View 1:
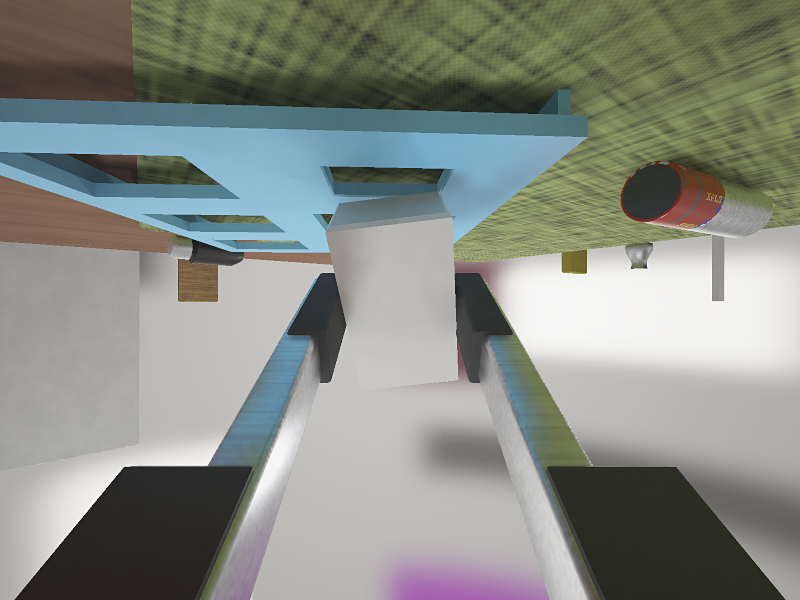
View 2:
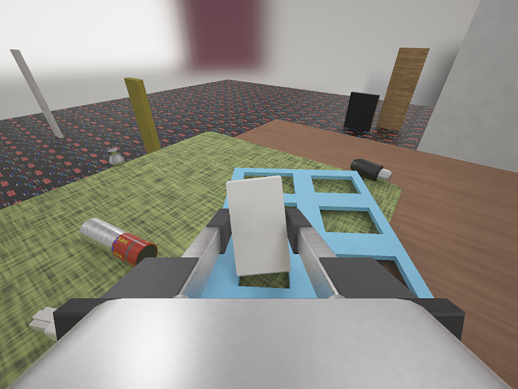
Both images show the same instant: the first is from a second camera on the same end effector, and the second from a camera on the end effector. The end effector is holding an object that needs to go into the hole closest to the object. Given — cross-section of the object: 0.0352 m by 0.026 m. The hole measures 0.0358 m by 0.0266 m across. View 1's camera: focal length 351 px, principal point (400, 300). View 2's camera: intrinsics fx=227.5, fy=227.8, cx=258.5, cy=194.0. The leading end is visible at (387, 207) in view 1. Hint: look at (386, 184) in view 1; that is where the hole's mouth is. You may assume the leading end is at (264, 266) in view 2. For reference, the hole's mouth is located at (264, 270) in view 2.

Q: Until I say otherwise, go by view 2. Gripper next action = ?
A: Swing the object's tail end 7° right and 31° to the near side, pivoting on its leading end. Turn it 3° clockwise, as seen from its tail end. Shift the object 3 mm to the far side. Then push it straight in.
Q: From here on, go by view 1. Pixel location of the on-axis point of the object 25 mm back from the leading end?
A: (397, 279)
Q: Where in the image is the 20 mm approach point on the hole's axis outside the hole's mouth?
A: (386, 248)
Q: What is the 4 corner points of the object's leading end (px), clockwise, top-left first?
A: (339, 203), (436, 191), (447, 212), (329, 226)
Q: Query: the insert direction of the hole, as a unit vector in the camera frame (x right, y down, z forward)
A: [0.00, -1.00, 0.00]
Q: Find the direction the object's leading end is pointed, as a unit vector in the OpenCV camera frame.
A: [-0.11, -0.85, -0.51]
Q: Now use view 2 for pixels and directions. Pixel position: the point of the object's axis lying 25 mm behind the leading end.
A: (260, 232)
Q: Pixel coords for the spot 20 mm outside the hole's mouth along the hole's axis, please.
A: (264, 252)
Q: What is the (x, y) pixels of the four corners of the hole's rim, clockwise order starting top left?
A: (242, 255), (288, 257), (290, 288), (237, 285)
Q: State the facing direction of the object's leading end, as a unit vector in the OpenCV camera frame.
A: [0.11, 0.99, 0.07]
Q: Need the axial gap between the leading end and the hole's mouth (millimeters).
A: 8
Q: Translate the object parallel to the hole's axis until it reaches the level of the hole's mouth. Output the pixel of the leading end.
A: (264, 274)
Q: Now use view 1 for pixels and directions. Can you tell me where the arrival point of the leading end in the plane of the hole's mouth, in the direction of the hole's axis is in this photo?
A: (387, 181)
